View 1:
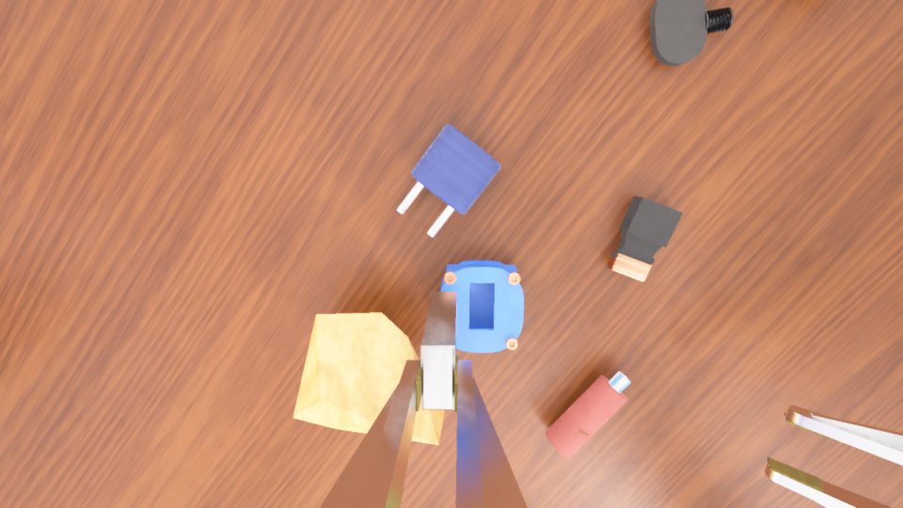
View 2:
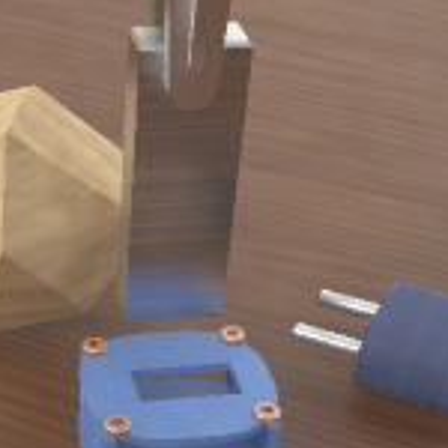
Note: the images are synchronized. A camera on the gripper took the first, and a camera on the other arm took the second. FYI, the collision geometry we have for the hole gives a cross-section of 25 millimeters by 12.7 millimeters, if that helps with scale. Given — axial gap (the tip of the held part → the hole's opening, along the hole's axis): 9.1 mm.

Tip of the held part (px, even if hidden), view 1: (444, 314)
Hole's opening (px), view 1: (481, 306)
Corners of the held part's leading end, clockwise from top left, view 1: (434, 292), (454, 292), (454, 335), (435, 335)
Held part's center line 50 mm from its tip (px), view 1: (440, 359)
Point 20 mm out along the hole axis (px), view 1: (483, 320)
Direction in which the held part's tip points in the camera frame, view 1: [0.02, -0.20, 0.98]
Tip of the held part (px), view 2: (168, 307)
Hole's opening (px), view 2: (186, 381)
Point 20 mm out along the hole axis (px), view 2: (193, 309)
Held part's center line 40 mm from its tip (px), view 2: (181, 150)
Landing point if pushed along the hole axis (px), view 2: (166, 338)
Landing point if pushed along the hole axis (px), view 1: (445, 308)
